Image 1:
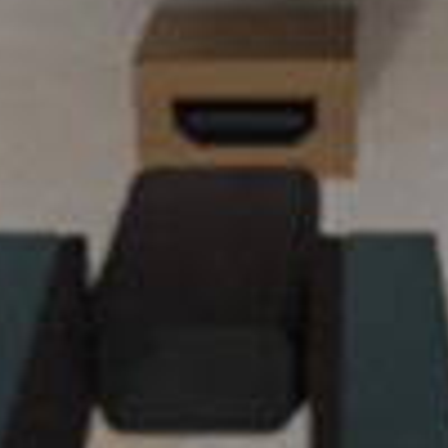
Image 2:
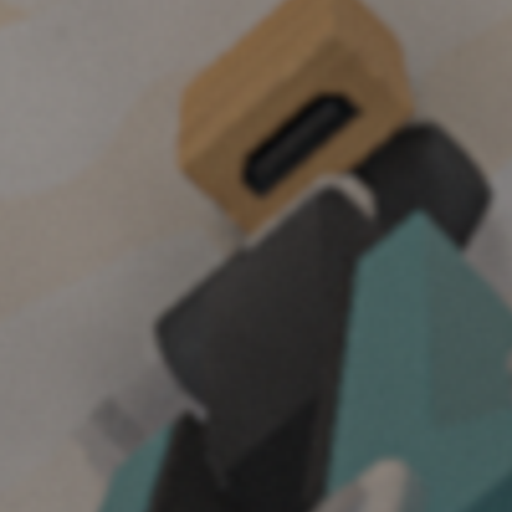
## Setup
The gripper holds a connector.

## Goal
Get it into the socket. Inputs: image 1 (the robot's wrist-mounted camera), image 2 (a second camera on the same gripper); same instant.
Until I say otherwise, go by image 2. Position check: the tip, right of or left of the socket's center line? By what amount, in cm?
left, 0.01 cm
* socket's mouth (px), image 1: (245, 122)
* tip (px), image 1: (233, 186)
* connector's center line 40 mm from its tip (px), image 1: (197, 370)
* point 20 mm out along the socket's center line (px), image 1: (232, 187)
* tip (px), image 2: (299, 224)
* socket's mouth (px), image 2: (295, 141)
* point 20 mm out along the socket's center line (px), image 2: (300, 224)
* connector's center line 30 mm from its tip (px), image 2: (308, 382)
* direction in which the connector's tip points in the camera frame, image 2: [-0.10, -0.33, 0.94]
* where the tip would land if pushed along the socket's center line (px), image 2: (294, 141)
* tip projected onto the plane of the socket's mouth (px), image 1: (246, 122)
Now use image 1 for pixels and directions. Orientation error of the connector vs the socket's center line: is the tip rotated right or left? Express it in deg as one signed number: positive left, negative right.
0
